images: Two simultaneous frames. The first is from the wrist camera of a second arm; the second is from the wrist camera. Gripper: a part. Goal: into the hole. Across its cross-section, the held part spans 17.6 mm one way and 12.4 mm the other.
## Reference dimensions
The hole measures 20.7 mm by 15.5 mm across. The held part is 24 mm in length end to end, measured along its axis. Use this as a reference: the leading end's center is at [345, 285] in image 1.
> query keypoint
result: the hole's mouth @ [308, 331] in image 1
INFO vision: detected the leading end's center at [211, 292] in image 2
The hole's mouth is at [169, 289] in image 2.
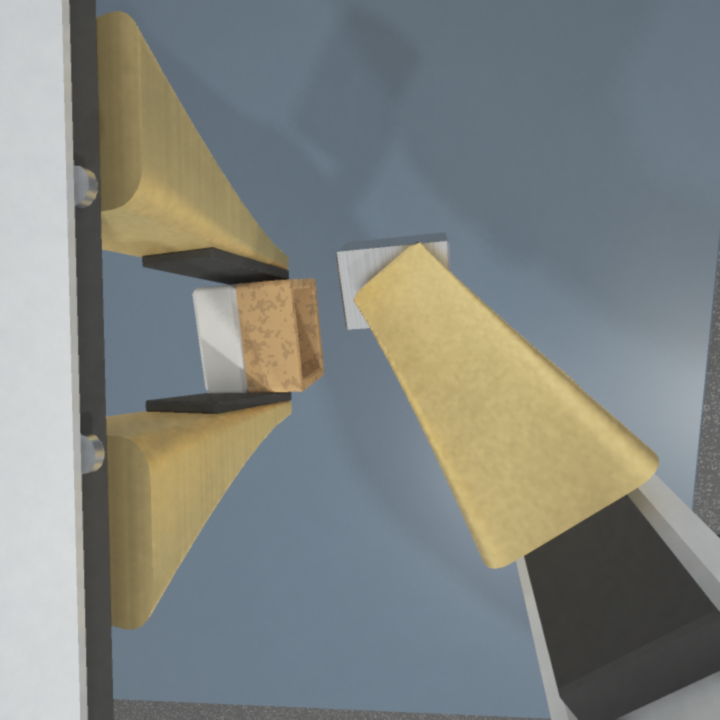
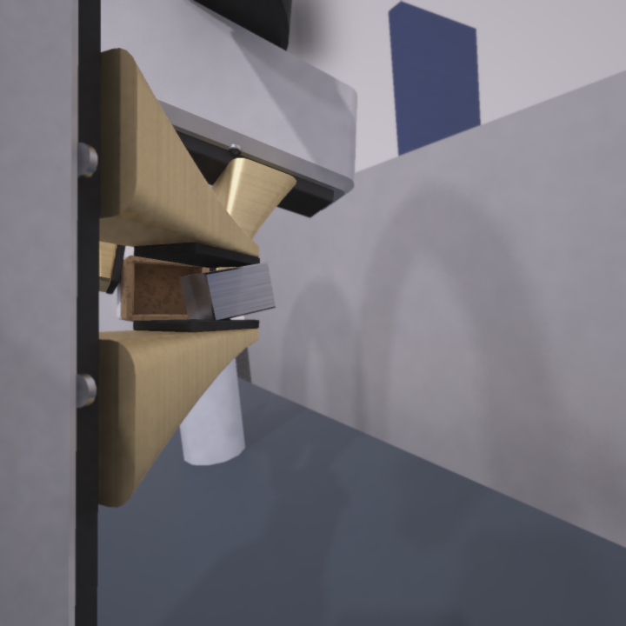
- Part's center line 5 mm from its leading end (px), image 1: [366, 283]
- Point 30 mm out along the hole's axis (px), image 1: [435, 323]
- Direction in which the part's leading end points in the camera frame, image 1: [-0.98, 0.06, 0.17]
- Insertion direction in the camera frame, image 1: [-0.98, 0.05, 0.20]
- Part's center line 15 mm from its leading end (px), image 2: [229, 291]
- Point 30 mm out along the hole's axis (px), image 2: [197, 284]
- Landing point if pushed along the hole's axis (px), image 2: [202, 293]
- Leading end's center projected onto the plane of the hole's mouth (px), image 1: [305, 288]
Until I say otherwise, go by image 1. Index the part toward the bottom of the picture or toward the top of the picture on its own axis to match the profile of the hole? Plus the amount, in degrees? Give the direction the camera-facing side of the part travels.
Up, 13°
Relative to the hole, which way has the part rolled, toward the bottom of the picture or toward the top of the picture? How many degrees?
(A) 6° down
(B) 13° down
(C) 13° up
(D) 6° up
B
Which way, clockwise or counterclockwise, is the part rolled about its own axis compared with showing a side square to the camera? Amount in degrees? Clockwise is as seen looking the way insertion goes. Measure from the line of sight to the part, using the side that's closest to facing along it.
Counterclockwise, 13°
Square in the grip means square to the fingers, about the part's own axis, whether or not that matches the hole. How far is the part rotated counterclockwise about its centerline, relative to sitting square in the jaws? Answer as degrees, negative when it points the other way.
13
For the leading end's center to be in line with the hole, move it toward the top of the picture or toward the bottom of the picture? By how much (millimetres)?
Down, 10 mm
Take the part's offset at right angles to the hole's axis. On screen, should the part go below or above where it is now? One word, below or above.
below
